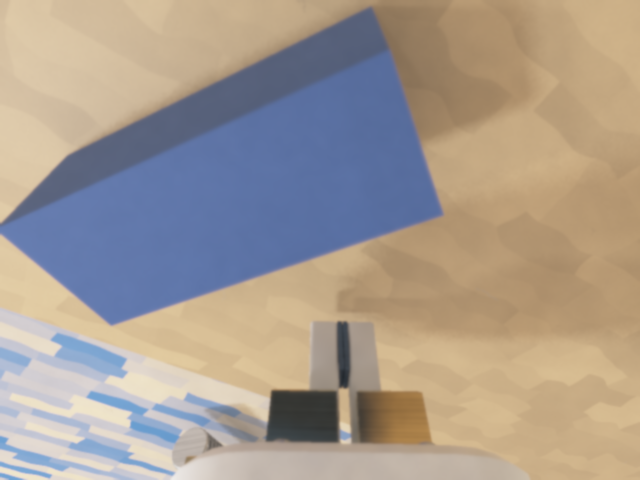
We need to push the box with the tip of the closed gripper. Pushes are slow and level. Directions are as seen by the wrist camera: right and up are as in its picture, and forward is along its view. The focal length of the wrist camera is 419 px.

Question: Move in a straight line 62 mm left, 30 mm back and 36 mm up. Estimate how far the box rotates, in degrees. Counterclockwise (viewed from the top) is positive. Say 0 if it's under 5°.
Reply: -22
